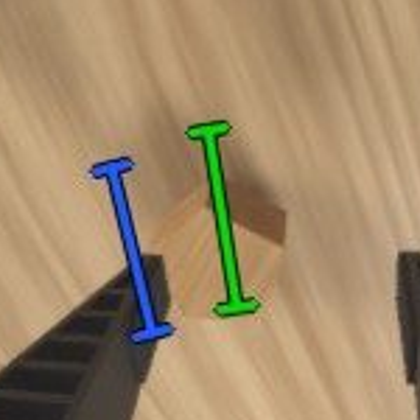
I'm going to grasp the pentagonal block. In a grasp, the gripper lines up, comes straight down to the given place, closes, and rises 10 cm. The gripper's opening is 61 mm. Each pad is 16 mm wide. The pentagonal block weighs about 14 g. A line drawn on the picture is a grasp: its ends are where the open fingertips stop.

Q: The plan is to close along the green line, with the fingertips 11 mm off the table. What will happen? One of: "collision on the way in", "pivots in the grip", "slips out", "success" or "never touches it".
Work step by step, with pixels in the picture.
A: Open fingertips: (208, 130) and (236, 307)
Way in: clear.
The fingers overlap it by 10 mm from their tips.
Width at the pads: 39 mm
Once gripped, the pads press on it head-on.
Weight: about 14 g
Center of mass: (221, 252), 2 mm horizontally from the middle of where it's gripped
The pads can hold that.
Answer: success
